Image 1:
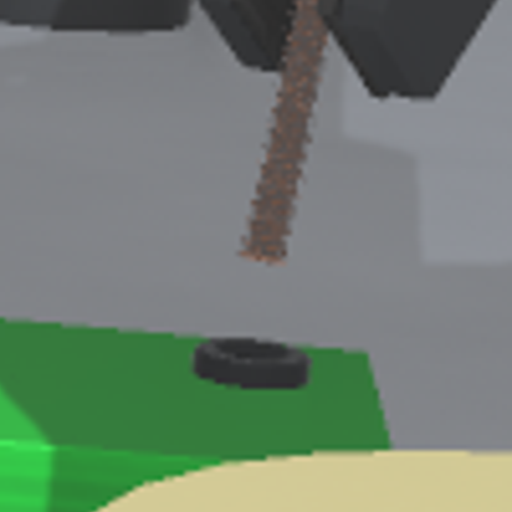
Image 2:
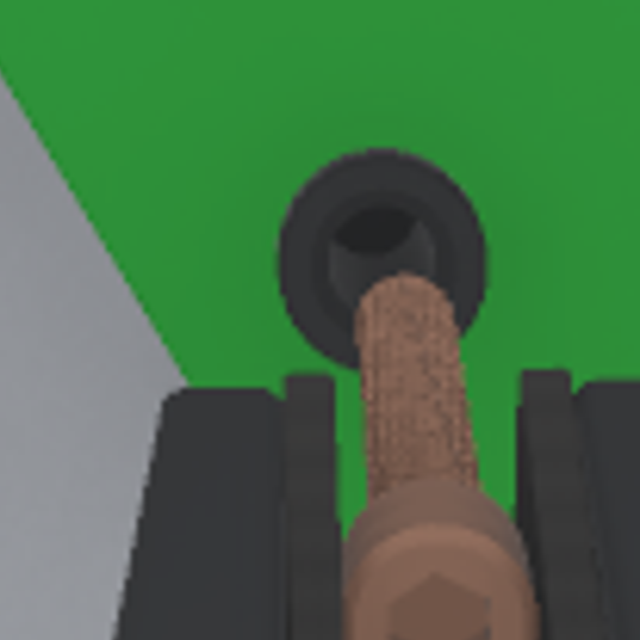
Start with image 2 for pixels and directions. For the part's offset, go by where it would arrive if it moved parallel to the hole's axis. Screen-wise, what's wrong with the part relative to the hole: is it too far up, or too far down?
It's too far down on the screen.
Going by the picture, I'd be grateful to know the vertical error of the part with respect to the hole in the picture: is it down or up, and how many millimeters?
Down, 1.1 mm
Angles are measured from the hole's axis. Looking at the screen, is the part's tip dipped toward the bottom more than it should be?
No
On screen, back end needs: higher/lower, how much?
Higher, 9°
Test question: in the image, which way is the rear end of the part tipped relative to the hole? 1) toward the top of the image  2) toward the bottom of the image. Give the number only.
2
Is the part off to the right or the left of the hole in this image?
The right
